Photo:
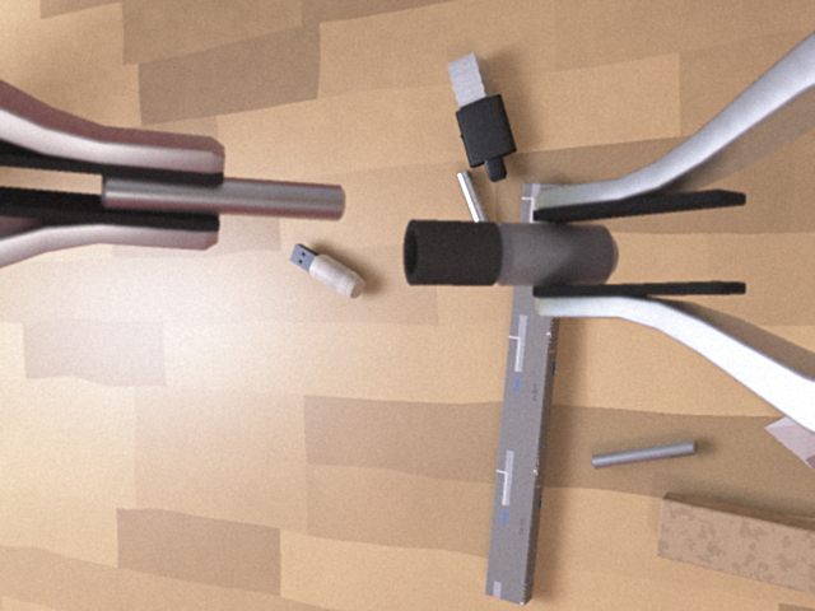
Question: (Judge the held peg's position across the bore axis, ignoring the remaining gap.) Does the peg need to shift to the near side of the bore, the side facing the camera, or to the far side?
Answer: near
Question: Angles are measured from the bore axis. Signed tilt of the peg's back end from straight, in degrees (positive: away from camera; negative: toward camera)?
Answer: -5°
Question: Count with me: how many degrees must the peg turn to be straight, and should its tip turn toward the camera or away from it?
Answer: 5 degrees, toward the camera.
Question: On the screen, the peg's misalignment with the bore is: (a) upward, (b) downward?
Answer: (a) upward
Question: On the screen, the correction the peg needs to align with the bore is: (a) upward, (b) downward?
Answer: (b) downward
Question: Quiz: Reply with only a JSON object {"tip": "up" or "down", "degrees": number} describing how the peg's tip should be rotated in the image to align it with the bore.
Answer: {"tip": "up", "degrees": 2}
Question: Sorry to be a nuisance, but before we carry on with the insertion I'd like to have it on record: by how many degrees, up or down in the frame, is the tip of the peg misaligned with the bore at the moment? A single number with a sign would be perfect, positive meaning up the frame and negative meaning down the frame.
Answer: -2°
